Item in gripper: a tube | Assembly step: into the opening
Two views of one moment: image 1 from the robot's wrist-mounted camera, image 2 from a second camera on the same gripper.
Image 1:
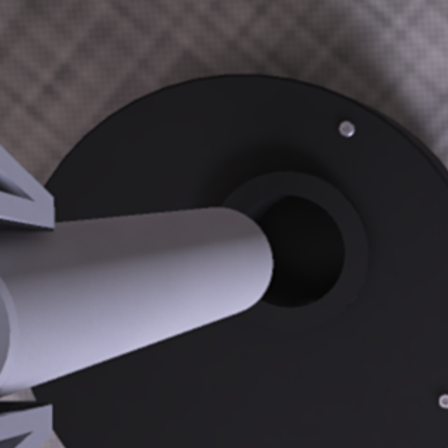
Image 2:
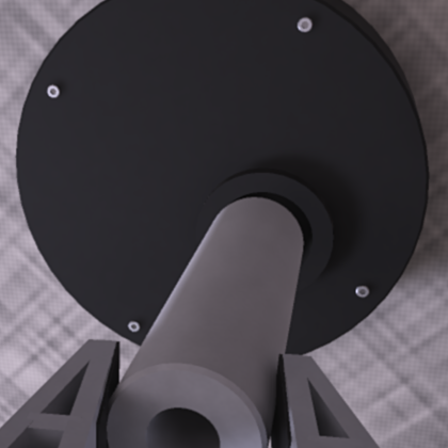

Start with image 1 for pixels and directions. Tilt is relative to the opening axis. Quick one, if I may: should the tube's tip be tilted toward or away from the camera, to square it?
Away
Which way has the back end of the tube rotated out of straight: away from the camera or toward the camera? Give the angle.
Away from the camera, 5.9°
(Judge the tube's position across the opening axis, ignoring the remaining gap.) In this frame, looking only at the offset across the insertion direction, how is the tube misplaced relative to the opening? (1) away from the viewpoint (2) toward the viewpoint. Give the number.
1
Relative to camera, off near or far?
Far
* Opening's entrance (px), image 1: (288, 251)
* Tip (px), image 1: (220, 261)
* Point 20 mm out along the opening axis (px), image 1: (268, 258)
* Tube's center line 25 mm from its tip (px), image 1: (172, 272)
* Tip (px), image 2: (255, 243)
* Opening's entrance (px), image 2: (263, 237)
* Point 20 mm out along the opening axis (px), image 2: (256, 264)
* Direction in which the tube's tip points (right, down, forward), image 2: [0.21, -0.32, 0.92]
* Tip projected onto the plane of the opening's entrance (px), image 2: (265, 208)
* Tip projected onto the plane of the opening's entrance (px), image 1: (251, 252)
